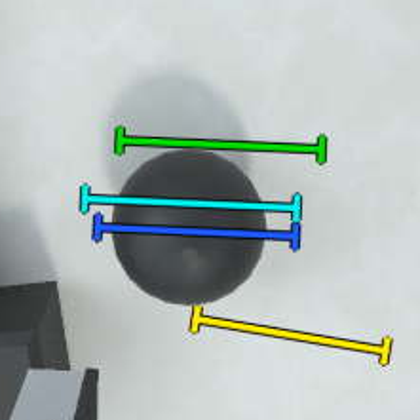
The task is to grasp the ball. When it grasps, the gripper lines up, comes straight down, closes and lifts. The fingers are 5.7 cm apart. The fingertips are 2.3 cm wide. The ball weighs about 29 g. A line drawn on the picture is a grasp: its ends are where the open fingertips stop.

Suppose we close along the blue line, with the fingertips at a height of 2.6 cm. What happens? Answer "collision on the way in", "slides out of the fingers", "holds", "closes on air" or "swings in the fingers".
holds
